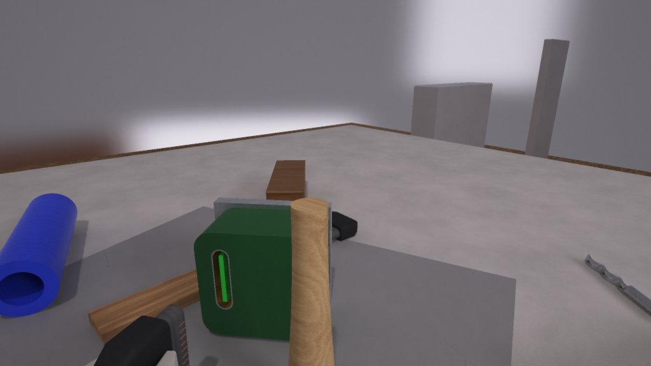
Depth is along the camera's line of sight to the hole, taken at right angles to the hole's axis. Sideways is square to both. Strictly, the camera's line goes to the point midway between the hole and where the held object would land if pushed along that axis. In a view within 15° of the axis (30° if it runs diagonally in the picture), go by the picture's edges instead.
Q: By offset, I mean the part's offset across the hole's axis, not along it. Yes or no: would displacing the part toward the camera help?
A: Yes

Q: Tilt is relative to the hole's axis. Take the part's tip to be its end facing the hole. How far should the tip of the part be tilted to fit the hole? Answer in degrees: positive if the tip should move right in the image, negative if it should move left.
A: -10°

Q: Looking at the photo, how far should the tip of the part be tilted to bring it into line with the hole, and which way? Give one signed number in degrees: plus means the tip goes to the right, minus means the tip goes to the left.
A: -10°
